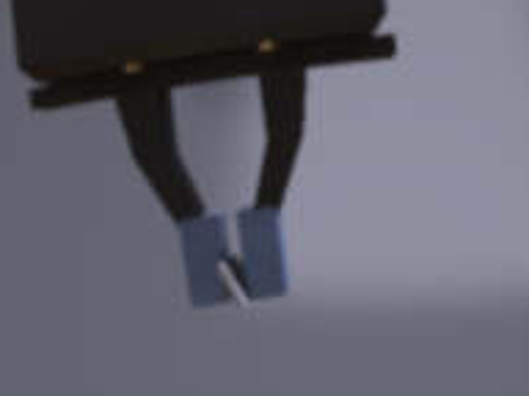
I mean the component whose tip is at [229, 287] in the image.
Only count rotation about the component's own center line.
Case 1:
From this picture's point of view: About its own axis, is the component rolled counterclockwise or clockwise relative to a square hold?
counterclockwise
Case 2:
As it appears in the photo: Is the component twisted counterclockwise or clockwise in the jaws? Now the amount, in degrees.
23.1 degrees counterclockwise
